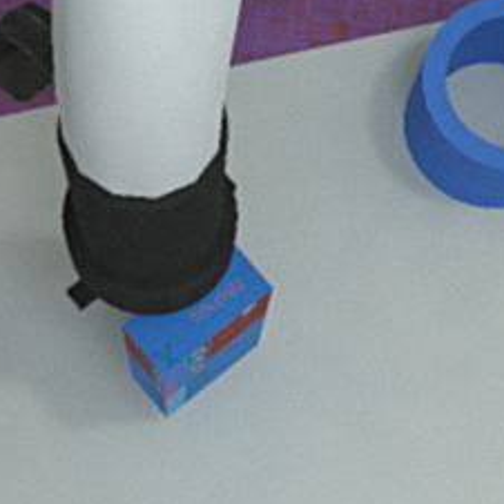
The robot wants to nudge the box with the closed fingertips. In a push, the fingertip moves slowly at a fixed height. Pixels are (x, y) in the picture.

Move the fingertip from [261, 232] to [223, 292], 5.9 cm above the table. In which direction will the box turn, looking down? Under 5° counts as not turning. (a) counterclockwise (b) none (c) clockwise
b
